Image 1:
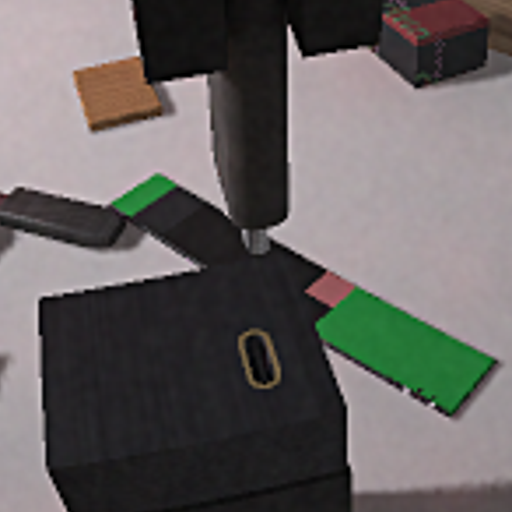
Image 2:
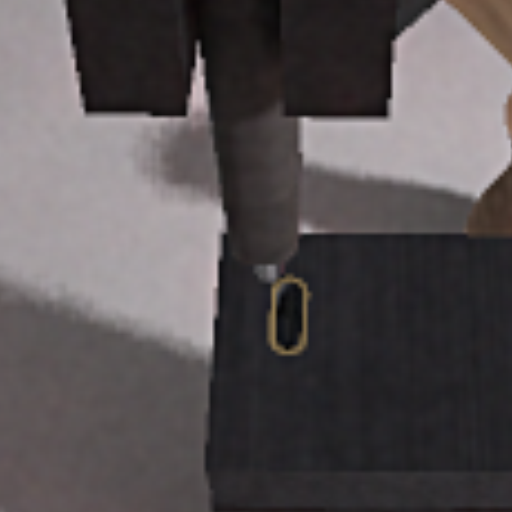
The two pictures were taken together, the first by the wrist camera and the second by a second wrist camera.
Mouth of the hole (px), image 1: (259, 358)
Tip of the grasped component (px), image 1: (252, 230)
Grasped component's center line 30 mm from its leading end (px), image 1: (241, 8)
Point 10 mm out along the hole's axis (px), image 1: (253, 307)
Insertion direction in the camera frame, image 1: [0.05, 0.86, 0.51]
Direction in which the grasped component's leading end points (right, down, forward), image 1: [0.00, 0.82, 0.57]
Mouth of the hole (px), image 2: (289, 315)
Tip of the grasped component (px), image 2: (270, 247)
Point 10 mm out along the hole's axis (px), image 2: (287, 272)
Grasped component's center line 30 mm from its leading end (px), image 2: (249, 19)
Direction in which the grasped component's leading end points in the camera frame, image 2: [0.03, 0.68, 0.74]
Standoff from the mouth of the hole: 19.9 mm
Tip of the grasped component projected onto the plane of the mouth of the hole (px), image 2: (277, 336)
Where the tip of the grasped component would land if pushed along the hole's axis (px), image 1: (263, 341)
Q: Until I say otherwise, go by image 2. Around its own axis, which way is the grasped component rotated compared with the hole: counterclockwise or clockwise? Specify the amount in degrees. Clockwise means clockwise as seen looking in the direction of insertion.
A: 0 deg
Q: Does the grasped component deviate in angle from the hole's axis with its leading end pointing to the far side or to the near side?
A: Near side
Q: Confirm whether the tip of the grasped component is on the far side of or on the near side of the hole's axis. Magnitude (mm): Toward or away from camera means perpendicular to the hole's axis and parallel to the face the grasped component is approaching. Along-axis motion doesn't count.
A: Near side, 2.7 mm
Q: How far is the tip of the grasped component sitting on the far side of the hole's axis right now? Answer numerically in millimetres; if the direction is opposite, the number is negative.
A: -2.7
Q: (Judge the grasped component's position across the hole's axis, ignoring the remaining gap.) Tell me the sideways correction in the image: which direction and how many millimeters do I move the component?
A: Right, 1.5 mm
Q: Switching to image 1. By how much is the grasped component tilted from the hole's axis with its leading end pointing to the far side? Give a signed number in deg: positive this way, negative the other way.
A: 4
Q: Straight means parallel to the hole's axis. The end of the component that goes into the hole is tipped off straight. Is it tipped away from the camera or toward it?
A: away
